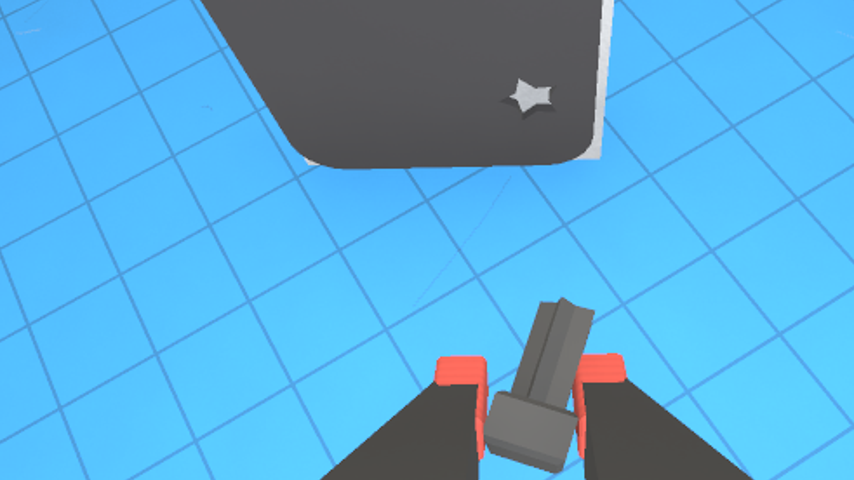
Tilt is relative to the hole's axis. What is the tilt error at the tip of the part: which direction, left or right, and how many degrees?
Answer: Right, 16.6°
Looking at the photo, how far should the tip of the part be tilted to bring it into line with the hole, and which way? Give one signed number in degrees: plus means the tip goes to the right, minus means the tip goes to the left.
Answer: -16.6°
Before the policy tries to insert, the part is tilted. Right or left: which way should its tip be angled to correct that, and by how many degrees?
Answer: Left, 16.6 degrees
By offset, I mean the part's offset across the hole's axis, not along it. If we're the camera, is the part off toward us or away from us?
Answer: toward us
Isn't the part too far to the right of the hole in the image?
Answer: Yes
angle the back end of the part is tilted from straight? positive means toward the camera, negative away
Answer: -1.8°
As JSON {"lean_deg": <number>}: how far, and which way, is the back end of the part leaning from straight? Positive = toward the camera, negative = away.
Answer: {"lean_deg": -1.8}
